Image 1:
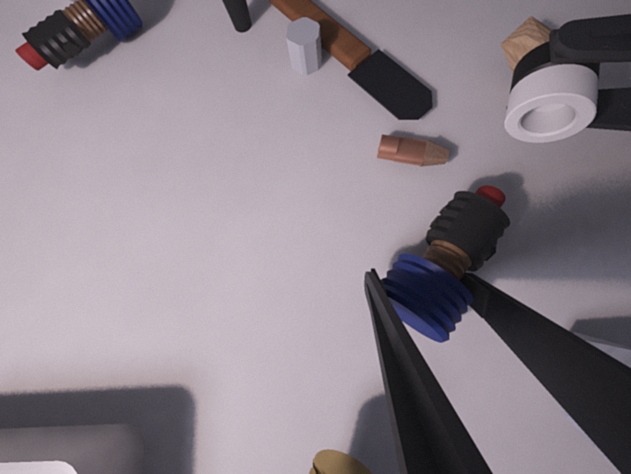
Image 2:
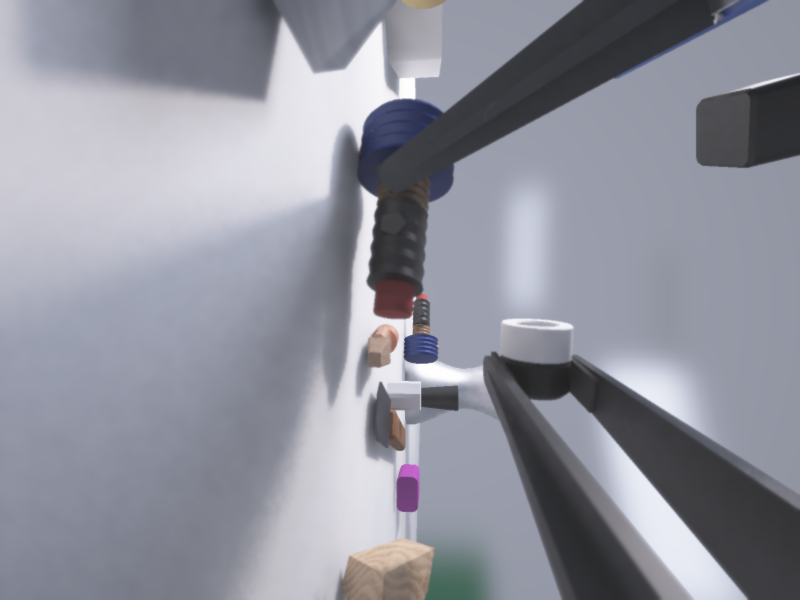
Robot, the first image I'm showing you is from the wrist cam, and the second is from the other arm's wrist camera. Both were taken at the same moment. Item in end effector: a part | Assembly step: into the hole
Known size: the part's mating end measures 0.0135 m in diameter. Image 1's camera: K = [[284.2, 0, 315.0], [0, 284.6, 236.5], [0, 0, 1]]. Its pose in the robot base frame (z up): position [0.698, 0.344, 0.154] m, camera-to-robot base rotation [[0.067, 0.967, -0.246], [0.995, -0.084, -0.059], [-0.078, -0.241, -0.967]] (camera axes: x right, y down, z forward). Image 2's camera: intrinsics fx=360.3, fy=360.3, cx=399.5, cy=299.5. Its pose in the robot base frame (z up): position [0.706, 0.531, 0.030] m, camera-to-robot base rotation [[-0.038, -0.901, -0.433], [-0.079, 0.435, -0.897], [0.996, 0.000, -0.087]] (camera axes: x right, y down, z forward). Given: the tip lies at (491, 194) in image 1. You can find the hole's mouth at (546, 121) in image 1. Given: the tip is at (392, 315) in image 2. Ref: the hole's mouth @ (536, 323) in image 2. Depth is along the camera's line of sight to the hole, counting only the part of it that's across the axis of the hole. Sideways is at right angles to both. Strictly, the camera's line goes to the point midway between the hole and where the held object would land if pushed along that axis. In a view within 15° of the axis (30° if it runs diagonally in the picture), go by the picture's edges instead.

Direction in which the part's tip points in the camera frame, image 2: [-0.08, 0.96, -0.28]
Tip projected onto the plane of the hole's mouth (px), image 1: (492, 190)
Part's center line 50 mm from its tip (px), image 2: (404, 187)
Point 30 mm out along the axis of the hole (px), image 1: (535, 202)

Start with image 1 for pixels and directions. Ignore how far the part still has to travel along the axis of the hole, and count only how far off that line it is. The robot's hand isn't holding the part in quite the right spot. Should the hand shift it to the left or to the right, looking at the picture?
It should shift it to the right.

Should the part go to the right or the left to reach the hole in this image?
The right

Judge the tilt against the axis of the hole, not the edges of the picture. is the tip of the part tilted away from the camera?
yes

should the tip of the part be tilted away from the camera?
no
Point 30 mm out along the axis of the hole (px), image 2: (540, 236)
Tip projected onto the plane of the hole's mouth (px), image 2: (392, 322)
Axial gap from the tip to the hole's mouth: 2 mm
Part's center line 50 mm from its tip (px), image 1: (436, 273)

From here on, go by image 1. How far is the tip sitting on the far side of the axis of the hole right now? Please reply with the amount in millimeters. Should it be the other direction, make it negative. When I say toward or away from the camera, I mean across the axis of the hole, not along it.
48

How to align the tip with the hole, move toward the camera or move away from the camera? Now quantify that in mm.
Toward, 48 mm

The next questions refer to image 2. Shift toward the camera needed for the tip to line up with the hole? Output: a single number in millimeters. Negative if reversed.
-13

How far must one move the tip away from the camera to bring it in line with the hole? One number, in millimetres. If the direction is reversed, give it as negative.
13

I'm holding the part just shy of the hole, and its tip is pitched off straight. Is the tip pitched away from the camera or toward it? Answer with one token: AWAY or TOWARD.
TOWARD

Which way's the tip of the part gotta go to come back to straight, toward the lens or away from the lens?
Away

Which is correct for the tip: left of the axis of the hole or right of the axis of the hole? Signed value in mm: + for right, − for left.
-49

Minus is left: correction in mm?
49 mm
